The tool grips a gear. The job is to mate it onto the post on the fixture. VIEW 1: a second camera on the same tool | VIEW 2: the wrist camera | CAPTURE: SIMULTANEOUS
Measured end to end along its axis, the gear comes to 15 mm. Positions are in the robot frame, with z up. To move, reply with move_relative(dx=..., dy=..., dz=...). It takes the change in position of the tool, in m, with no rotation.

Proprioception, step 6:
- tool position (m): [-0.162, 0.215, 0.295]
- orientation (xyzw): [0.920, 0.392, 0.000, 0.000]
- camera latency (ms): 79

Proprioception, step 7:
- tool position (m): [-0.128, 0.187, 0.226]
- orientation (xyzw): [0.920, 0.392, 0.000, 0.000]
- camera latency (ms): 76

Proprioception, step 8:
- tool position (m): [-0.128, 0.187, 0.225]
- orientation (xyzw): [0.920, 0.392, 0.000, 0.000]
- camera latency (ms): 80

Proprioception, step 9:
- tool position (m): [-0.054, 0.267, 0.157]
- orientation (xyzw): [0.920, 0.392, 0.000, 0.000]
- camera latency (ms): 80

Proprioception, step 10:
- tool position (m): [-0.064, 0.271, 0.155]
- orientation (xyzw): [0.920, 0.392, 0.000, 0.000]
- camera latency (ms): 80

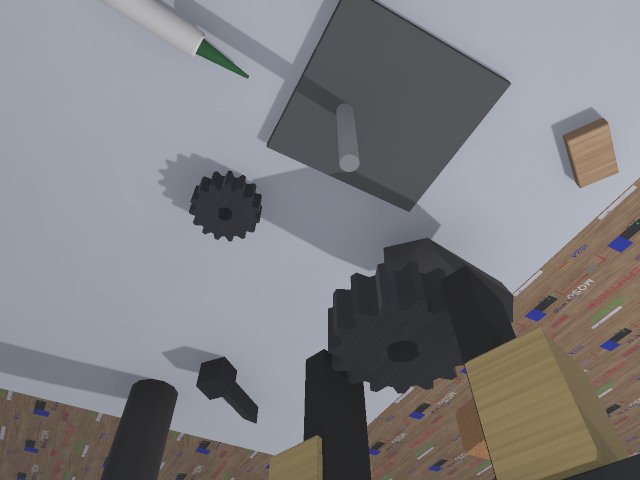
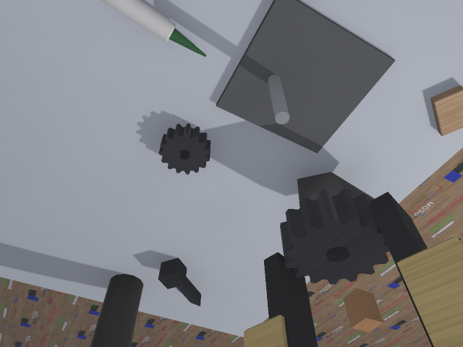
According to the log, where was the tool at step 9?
[-0.054, 0.267, 0.157]
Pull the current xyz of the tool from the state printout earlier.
[-0.064, 0.271, 0.155]
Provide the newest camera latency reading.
80 ms
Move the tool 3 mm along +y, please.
move_relative(dx=0.000, dy=0.003, dz=0.000)
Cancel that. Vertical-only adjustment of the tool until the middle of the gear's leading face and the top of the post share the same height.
move_relative(dx=0.000, dy=0.000, dz=-0.088)
